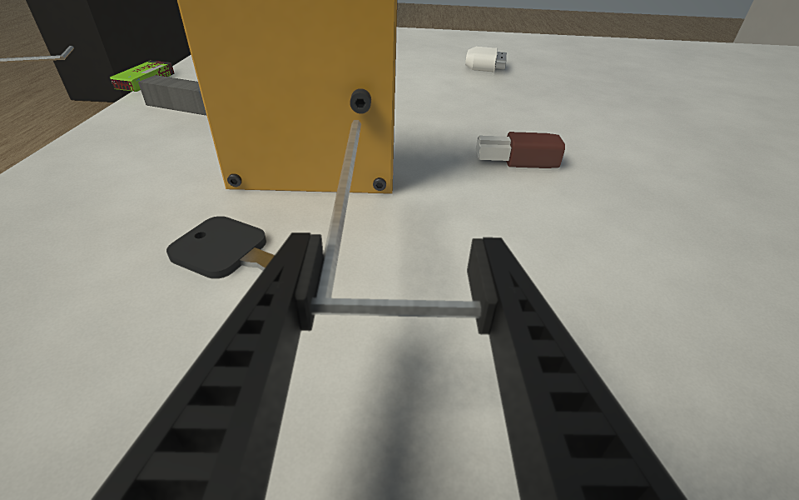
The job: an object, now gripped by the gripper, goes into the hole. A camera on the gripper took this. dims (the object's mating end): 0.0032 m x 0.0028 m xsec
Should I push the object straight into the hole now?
Yes. It's lined up and straight, so slide it straight in.
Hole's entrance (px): (360, 103)
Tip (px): (356, 123)
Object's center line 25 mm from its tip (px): (349, 158)
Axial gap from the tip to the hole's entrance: 18.2 mm
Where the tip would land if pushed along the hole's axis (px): (360, 104)
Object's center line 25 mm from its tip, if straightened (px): (349, 158)
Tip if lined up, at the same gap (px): (356, 123)
